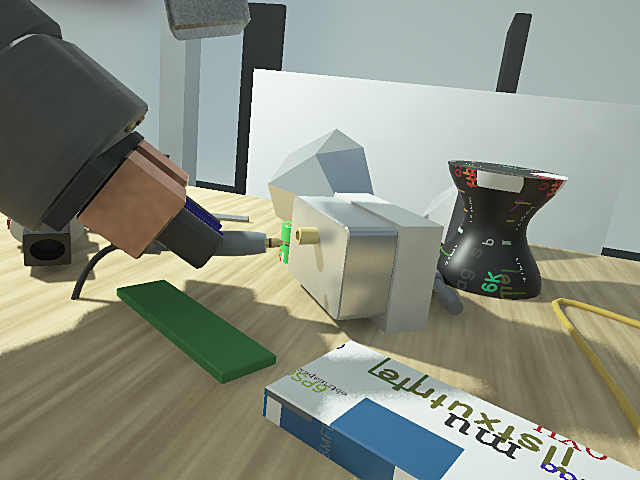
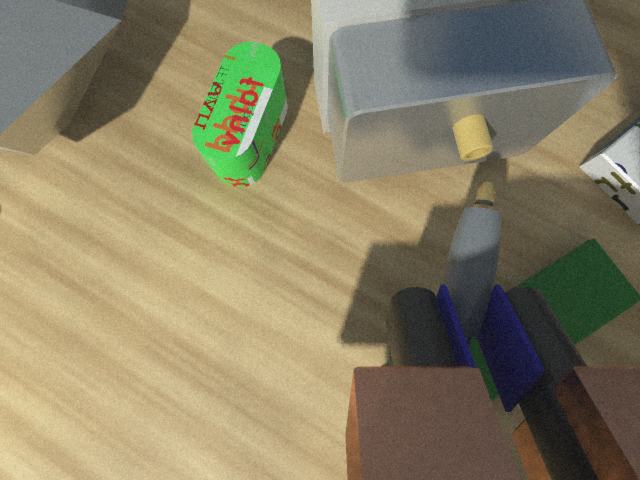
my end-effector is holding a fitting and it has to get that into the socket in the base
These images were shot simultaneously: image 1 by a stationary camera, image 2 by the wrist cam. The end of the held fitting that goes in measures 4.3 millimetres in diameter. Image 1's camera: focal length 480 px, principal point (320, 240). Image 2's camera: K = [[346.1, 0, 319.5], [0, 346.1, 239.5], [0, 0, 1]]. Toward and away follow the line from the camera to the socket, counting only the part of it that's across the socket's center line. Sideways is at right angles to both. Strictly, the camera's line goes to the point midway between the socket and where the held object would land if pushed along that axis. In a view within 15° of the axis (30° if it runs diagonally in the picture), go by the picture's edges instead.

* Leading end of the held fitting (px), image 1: (283, 242)
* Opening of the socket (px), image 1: (297, 236)
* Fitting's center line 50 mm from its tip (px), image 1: (171, 244)
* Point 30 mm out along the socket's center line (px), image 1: (232, 236)
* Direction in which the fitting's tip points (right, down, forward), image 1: [1.00, -0.01, -0.01]
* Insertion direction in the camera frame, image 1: [0.92, -0.01, 0.40]
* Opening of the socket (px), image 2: (477, 154)
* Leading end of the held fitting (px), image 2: (487, 183)
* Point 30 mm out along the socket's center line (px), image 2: (510, 270)
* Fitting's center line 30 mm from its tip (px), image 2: (464, 297)
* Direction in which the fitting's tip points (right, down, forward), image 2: [0.24, -0.97, 0.10]
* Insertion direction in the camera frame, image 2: [-0.16, -0.96, 0.22]
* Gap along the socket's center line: 7 mm
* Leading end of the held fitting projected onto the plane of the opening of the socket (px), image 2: (480, 157)
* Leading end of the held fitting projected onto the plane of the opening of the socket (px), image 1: (298, 242)
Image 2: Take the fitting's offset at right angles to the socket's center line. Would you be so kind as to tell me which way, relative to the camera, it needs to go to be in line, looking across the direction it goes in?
Toward the camera
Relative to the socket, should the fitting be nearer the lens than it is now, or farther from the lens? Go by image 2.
Nearer
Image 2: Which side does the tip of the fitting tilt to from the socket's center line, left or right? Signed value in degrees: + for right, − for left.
24
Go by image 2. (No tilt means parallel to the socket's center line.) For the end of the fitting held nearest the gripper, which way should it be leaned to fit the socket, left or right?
right
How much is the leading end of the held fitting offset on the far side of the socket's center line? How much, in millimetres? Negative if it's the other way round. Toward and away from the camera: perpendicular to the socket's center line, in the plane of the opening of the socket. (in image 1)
-1
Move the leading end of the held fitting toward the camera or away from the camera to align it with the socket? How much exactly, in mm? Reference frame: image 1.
Away, 1 mm
